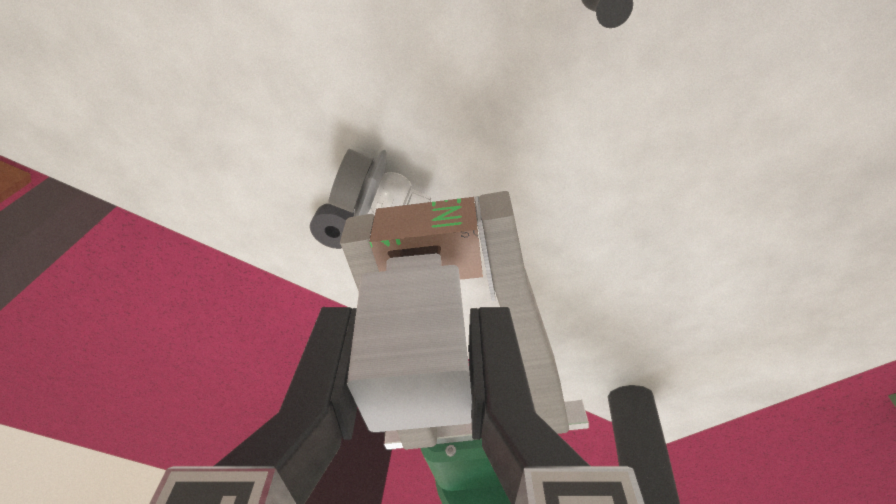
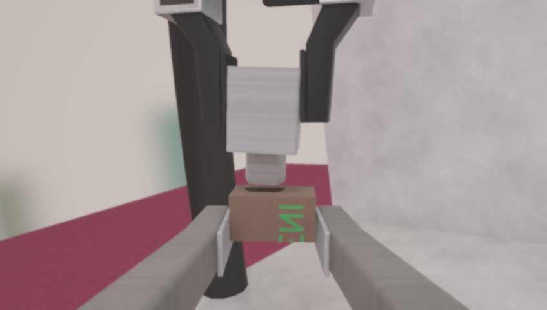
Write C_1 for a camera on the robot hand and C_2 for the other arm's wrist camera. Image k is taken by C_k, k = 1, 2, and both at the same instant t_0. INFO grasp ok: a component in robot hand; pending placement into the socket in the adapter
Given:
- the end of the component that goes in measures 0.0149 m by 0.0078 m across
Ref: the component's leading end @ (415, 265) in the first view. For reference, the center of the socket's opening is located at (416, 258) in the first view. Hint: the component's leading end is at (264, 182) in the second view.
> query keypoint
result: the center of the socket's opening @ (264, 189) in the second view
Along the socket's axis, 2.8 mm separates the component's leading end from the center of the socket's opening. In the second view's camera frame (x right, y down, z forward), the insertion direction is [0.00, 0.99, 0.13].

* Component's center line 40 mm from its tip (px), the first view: (415, 400)
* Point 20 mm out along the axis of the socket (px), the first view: (412, 312)
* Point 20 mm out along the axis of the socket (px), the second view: (264, 135)
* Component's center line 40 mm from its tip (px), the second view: (267, 70)
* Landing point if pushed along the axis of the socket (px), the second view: (264, 189)
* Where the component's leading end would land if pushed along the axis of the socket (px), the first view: (415, 258)
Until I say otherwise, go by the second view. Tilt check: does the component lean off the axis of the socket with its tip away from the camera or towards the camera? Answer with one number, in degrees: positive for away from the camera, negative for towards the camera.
3.4
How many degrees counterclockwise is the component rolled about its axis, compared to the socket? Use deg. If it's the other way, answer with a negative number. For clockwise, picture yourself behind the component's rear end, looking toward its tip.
-3.1
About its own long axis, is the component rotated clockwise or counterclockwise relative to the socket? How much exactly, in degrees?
Clockwise, 3.1 deg
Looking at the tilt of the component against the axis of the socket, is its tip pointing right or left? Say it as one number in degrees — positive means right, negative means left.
-1.7
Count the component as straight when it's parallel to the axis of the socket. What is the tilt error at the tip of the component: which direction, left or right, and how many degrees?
Left, 1.7°
